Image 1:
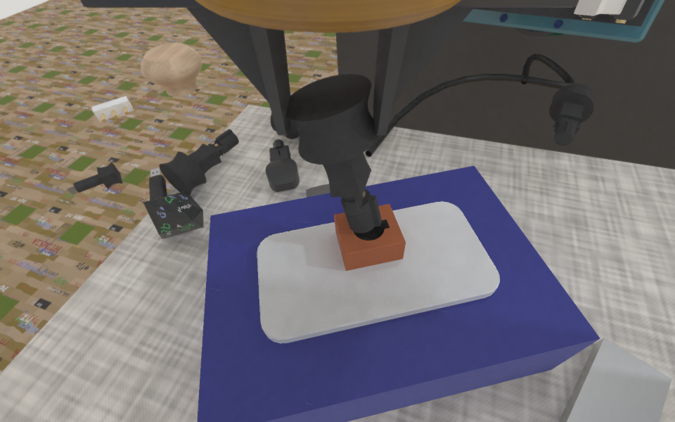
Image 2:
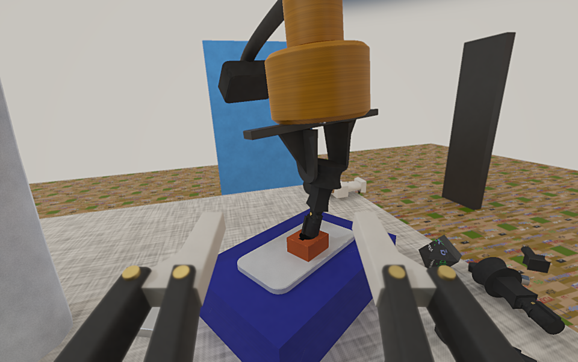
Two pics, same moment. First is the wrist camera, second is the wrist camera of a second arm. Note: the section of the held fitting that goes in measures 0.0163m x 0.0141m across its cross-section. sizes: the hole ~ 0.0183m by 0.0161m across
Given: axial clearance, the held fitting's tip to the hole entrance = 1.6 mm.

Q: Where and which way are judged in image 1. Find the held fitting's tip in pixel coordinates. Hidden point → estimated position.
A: (363, 223)
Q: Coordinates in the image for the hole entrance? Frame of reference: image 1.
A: (368, 227)
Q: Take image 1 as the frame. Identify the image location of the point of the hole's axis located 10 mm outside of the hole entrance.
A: (368, 214)
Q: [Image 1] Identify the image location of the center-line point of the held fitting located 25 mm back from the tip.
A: (352, 185)
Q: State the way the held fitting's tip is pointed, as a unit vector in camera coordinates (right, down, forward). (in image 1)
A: [0.25, 0.71, 0.66]
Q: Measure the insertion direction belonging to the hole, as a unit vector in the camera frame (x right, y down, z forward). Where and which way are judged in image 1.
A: [0.06, 0.65, 0.76]
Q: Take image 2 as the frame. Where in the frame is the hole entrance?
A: (307, 235)
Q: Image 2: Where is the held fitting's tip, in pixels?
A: (310, 233)
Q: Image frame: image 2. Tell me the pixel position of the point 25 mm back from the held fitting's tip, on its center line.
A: (316, 208)
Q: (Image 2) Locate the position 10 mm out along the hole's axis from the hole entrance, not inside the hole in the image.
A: (307, 225)
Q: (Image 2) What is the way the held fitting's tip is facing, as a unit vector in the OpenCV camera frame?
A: [-0.18, 0.95, 0.27]
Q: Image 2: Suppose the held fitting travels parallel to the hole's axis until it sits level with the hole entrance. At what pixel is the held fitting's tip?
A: (310, 235)
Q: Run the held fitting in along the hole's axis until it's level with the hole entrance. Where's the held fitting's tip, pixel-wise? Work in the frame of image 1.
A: (363, 225)
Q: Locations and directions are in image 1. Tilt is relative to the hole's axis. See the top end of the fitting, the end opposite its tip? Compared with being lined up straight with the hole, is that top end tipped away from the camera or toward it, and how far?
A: Away from the camera, 5 degrees.
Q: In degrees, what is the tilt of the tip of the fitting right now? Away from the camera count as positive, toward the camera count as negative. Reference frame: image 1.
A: -5°
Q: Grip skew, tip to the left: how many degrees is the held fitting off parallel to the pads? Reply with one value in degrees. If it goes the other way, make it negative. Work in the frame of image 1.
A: -14
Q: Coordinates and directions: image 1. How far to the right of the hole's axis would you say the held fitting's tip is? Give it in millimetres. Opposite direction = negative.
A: -2.7
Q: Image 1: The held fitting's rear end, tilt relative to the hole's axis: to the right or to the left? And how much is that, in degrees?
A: Left, 12°
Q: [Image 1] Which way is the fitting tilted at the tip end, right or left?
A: Right
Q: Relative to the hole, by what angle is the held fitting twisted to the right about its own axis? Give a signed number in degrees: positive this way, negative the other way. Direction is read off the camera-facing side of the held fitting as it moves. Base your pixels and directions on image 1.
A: -28
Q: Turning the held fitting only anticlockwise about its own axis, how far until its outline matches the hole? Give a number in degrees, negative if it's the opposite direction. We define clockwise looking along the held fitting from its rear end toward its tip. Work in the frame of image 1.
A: 28
